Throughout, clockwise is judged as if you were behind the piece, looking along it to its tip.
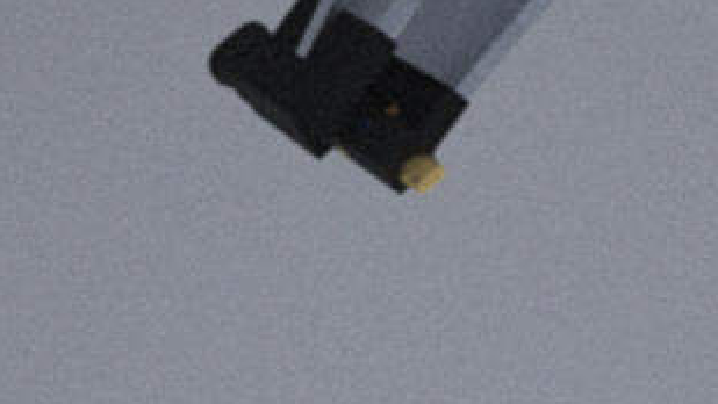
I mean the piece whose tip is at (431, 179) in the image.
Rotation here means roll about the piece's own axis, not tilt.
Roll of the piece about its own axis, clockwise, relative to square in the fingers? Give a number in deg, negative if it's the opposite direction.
-18
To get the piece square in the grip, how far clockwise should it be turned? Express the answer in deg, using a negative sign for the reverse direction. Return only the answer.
+18
